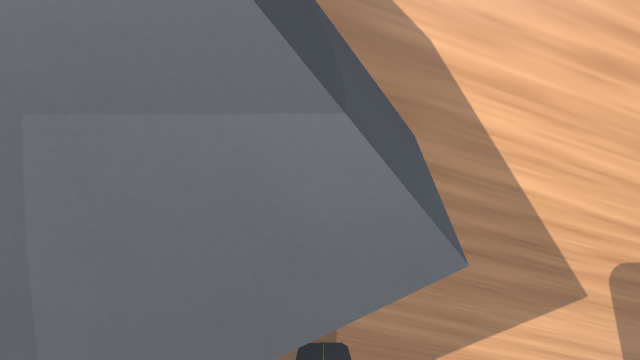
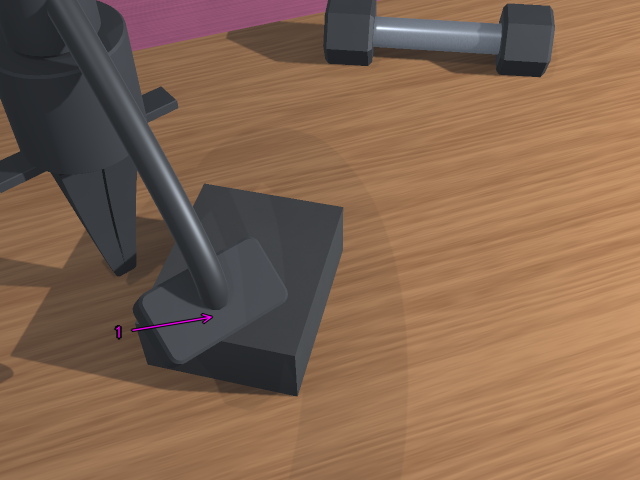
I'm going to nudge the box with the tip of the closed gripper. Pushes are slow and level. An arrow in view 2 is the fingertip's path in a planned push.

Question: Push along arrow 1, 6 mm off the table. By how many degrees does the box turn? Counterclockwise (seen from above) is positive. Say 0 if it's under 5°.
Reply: 6

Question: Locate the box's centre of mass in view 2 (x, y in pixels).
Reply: (248, 283)
